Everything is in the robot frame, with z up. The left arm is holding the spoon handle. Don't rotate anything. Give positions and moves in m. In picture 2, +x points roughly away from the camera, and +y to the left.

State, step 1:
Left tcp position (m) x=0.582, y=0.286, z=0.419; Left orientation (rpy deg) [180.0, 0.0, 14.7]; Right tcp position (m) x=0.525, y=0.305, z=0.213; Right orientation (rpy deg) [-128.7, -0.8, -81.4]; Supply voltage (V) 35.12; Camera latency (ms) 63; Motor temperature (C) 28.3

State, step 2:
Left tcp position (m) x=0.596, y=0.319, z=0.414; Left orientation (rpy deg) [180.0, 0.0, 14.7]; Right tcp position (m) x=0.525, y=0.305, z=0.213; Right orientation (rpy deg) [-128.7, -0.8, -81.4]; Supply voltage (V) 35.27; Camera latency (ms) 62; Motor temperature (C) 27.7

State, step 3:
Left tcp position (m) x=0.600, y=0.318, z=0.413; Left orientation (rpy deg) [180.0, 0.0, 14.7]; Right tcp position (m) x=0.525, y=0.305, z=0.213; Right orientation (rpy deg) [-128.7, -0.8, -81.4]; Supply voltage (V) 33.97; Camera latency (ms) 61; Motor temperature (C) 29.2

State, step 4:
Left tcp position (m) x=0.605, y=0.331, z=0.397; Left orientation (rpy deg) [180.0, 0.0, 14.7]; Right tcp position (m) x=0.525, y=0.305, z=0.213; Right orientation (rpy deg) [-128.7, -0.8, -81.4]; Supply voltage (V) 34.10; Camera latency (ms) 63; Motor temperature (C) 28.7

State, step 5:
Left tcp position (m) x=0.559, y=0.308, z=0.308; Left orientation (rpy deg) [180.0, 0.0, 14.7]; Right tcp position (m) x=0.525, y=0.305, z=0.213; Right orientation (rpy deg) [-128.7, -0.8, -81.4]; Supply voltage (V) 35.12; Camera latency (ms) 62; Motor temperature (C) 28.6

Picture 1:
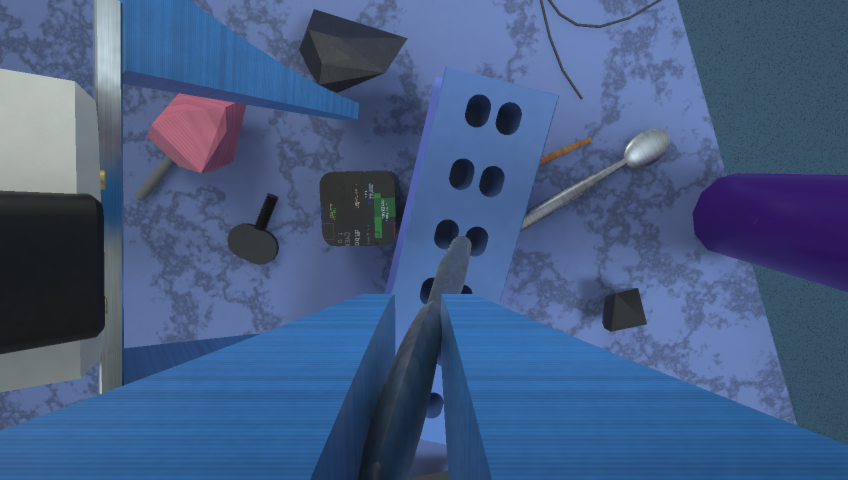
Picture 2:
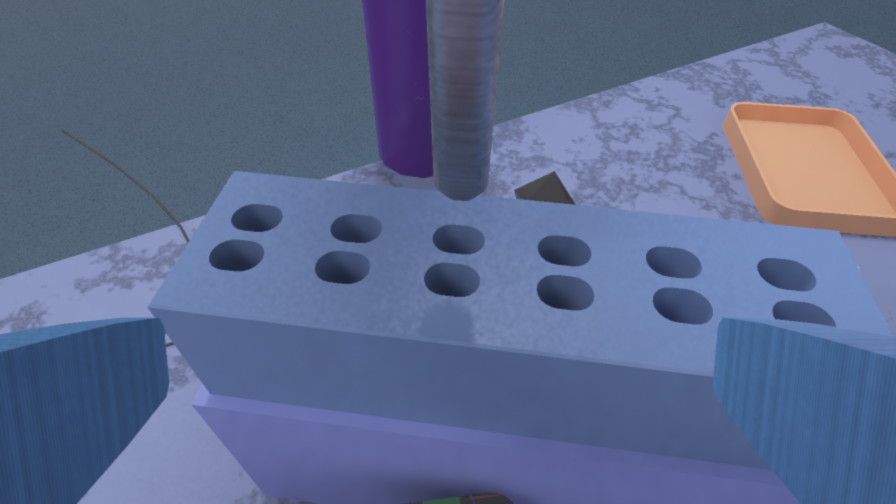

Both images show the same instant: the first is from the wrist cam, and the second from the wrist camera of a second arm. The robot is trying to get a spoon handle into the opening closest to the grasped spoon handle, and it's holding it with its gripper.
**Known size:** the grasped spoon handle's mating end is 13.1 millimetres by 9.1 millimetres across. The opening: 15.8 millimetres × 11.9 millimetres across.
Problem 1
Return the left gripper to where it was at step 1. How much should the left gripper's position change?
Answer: x=0.023, y=-0.022, z=0.111

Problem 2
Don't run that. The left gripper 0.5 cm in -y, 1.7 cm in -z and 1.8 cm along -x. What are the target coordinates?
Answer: x=0.541, y=0.303, z=0.291
